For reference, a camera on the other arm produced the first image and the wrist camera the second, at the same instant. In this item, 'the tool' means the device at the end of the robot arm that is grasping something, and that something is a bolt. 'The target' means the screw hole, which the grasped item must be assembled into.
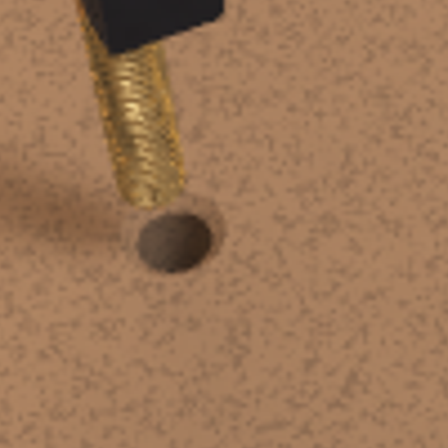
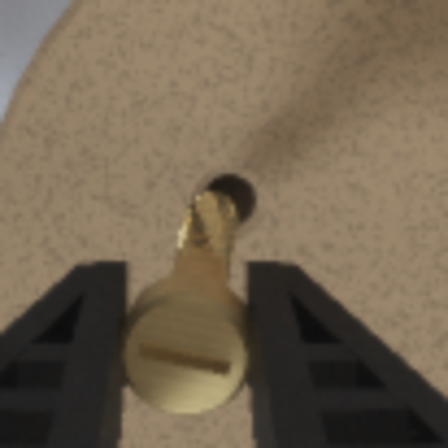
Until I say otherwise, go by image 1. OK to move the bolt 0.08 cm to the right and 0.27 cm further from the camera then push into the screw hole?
Not yet. Tilt the bolt's back end 4° further from the camera, pivoting on its tip. Then make that move, and push it straight in.

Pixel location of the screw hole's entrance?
(172, 232)

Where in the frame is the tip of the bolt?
(151, 182)

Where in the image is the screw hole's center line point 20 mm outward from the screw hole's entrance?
(140, 84)

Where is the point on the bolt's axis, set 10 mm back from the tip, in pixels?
(137, 110)

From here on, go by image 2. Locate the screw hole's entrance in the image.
(229, 203)

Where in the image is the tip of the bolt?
(212, 215)

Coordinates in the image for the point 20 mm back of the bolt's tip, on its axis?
(202, 267)

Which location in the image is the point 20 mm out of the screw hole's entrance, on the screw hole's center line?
(235, 250)

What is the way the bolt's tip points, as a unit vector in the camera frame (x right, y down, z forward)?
[0.07, -0.25, 0.97]

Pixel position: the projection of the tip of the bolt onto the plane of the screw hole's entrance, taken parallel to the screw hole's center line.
(210, 192)

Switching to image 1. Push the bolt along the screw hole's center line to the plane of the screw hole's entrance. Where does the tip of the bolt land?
(168, 258)

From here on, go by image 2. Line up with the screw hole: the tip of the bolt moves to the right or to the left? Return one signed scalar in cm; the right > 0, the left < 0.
0.24

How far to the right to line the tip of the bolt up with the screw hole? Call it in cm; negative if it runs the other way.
0.24
